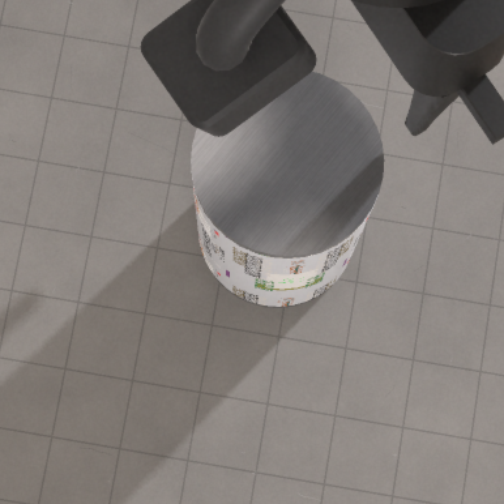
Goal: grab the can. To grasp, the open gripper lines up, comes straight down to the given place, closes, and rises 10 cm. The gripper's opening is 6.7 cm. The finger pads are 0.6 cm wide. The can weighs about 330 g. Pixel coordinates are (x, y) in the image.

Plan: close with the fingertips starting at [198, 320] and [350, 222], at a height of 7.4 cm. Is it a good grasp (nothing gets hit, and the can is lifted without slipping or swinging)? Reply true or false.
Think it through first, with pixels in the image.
Way in: a finger hits the can at [360, 186].
Answer: false
